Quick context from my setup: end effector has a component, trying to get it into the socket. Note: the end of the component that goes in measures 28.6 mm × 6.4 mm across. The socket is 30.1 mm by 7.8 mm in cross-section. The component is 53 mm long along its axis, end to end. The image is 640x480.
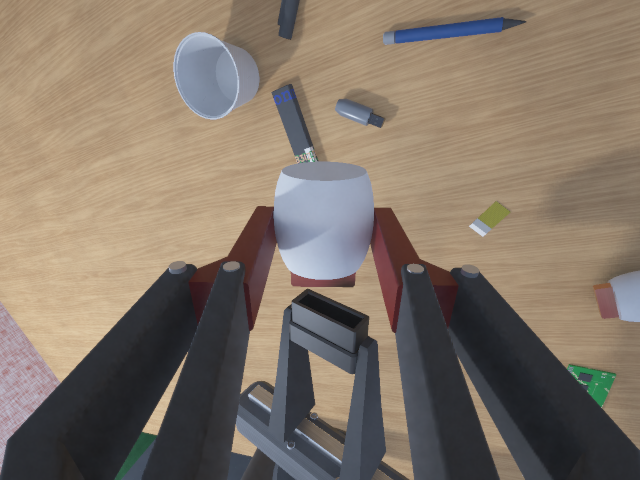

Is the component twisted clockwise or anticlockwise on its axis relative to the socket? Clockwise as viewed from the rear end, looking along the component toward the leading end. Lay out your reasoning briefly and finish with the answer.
Across its leading end, its midline runs from (293, 282) to (352, 283)
Matched to the socket, that would run from (300, 273) to (348, 293)
So it's rolled about 35° anticlockwise
Answer: anticlockwise

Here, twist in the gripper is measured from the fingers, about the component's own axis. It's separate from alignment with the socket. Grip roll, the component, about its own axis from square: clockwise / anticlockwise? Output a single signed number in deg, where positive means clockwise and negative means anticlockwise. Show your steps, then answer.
Across its leading end, its midline runs from (293, 282) to (352, 283)
Square in the fingers, that would run from (293, 282) to (352, 283)
So it's rolled about 0°
Answer: 0

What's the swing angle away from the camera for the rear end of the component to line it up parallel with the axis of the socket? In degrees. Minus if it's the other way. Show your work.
If it were straight, the component would be seen about 55° from end-on
It's seen about 55° from end-on
Its rear end leans 55 - 55 = 0°
Answer: 0

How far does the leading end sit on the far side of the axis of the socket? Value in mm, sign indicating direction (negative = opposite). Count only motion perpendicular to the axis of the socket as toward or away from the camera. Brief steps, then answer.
Leading end at (323, 283), socket at (329, 308)
Gap along the axis ≈ 8.7 mm
Pushed straight in, it lands at (322, 298)
Its miss has a component of 10.2 px further from the camera
Scale that way ≈ 1.38 px/mm
Offset = 10.2 / 1.38 = 7.4 mm
Answer: 7.4
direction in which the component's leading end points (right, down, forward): [0.00, 0.88, 0.47]
